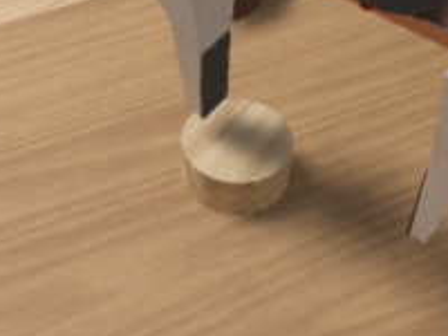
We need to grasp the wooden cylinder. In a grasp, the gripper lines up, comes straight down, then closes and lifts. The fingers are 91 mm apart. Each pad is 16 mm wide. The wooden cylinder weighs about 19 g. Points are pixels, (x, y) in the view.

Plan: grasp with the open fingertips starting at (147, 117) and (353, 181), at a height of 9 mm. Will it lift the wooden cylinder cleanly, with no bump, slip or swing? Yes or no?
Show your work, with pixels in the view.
Way in: clear.
The fingers overlap it by 11 mm from their tips.
Width at the pads: 44 mm
Once gripped, the pads press on it head-on.
Weight: about 19 g
Center of mass: (236, 156), 7 mm horizontally from the middle of where it's gripped
The pads can hold that.
Answer: Yes
